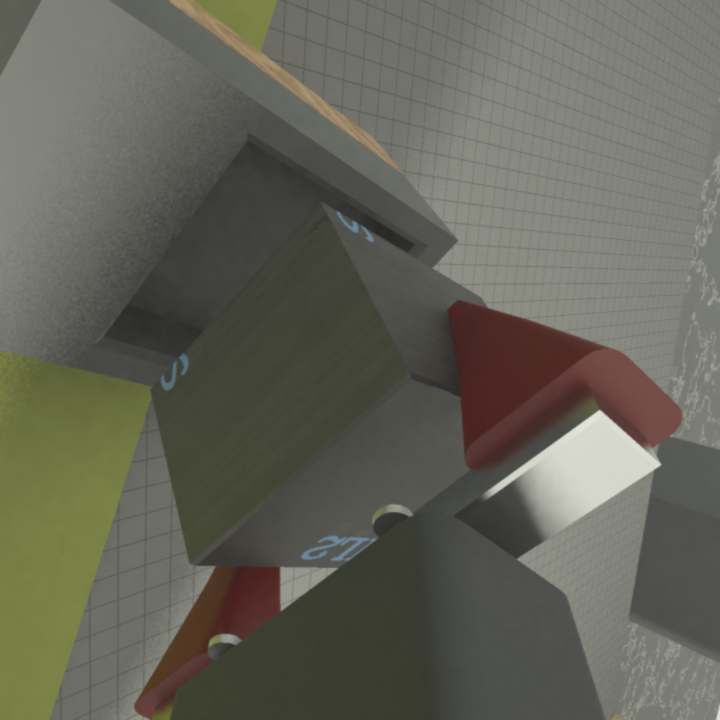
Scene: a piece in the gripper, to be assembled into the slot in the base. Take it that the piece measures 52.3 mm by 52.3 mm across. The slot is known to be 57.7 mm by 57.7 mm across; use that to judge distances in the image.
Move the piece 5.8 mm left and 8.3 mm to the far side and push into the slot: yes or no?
No. Tilt the piece's back end 3.8° right and 2.2° to the near side, pivoting on its leading end. Then make that move, and guide it straight in.
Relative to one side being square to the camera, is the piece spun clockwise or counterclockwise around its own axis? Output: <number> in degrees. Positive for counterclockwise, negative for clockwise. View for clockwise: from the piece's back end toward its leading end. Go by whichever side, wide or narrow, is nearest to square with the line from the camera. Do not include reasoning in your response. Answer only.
31.4
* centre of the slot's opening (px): x=271, y=292
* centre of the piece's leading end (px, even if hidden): x=324, y=338
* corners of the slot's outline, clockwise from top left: x=250, y=145, x=418, y=249, x=286, y=393, x=104, y=342
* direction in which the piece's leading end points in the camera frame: [-0.35, -0.75, 0.56]
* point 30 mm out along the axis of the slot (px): x=316, y=378
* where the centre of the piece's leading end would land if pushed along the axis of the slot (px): x=281, y=259
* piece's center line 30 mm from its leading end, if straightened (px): x=384, y=447
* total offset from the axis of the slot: 10.1 mm
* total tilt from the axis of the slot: 4.4°
